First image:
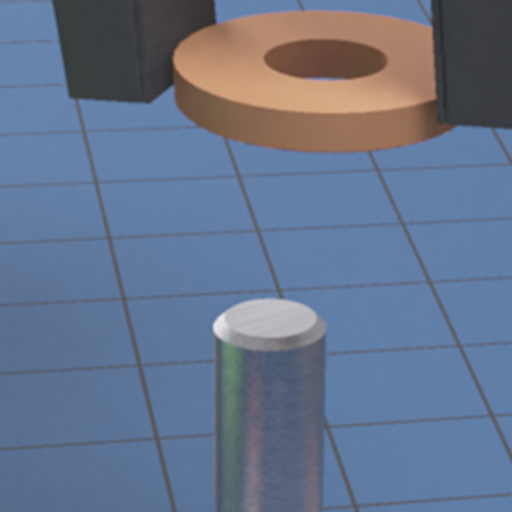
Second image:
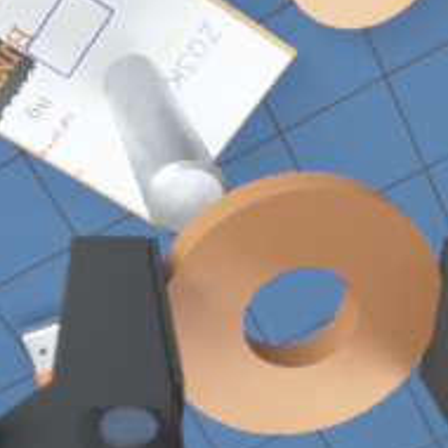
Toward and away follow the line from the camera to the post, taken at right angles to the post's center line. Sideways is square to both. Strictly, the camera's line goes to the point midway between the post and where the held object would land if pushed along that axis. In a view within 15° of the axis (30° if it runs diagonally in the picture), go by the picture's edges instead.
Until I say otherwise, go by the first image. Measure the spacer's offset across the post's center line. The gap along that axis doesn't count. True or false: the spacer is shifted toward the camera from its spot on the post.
True
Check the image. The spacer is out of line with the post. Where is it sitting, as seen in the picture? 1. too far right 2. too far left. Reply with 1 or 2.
1
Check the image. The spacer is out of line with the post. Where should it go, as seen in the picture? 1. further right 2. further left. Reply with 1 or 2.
2
